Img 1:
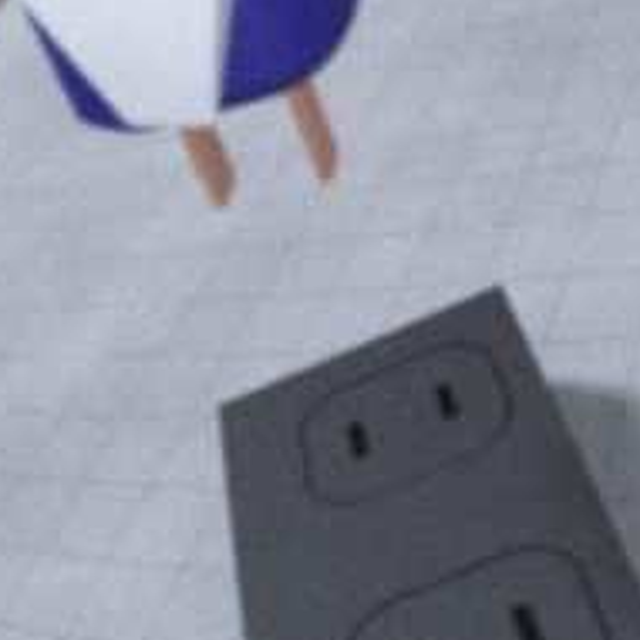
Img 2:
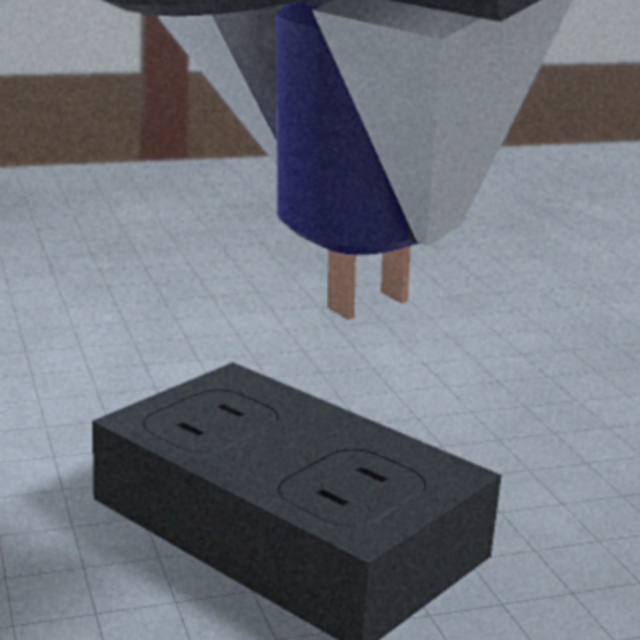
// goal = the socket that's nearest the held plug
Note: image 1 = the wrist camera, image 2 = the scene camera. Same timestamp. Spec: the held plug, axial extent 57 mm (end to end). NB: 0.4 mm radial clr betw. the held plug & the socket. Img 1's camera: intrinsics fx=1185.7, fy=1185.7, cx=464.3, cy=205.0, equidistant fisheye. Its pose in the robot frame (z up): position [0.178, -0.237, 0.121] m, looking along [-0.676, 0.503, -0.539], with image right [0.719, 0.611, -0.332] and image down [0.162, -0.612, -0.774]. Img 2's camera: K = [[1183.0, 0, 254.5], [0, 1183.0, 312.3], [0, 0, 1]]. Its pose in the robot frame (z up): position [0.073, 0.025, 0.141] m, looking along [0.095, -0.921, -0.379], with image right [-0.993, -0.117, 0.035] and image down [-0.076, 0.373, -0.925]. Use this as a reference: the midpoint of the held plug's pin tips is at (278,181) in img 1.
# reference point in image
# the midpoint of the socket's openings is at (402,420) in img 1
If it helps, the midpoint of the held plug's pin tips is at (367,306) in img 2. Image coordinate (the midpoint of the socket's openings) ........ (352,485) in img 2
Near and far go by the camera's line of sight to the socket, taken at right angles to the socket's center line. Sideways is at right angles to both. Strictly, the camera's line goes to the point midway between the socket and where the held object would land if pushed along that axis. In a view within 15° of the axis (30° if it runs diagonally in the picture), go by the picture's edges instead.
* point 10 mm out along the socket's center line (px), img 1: (373,366)
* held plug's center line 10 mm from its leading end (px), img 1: (246,107)
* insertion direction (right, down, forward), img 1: [0.33, 0.77, 0.54]
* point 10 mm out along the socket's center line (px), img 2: (355,441)
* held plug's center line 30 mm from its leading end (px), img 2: (372,151)
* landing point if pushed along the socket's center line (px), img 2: (353,487)
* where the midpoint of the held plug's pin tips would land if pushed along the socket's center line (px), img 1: (403,416)
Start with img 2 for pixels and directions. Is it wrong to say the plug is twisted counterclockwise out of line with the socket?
Yes
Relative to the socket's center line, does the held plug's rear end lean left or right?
left
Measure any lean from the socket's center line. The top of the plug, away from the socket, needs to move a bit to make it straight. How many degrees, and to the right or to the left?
2.3° to the right
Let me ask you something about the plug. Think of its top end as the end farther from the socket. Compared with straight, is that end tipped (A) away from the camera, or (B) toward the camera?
B
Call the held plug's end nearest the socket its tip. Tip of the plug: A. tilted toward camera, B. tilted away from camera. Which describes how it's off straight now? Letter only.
B
